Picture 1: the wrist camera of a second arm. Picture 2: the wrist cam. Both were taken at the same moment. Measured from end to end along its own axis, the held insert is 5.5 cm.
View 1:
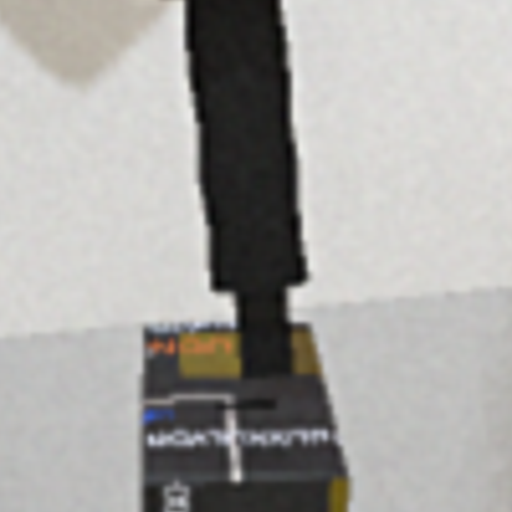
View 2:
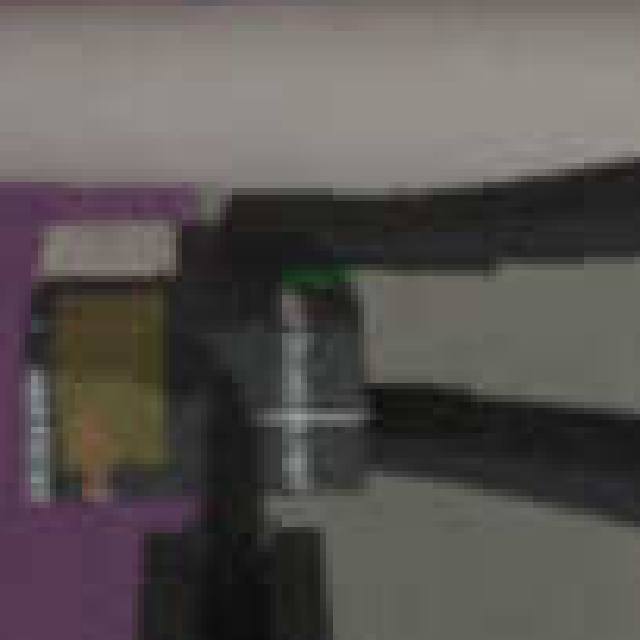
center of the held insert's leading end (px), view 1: (268, 375)
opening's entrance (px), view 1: (246, 404)
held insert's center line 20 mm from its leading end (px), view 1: (248, 164)
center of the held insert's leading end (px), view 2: (229, 395)
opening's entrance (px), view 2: (229, 404)
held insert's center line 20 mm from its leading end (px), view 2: (231, 501)
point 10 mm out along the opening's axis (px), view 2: (232, 444)
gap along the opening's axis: 2.8 mm
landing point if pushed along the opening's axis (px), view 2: (228, 384)
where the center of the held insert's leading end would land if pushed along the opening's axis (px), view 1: (268, 403)
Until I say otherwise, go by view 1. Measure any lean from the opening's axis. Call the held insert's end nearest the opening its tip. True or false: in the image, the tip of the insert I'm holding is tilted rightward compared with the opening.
True
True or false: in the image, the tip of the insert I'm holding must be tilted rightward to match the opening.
False
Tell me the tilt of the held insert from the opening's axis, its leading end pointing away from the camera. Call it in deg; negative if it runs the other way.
-1
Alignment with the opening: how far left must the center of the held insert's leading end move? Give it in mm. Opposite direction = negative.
+1.9
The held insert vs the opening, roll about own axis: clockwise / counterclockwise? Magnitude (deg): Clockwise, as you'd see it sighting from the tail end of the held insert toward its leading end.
Can't tell exactly from this view: probably between 7° clockwise and 22° counterclockwise. I'd look again from closer, or from another side.
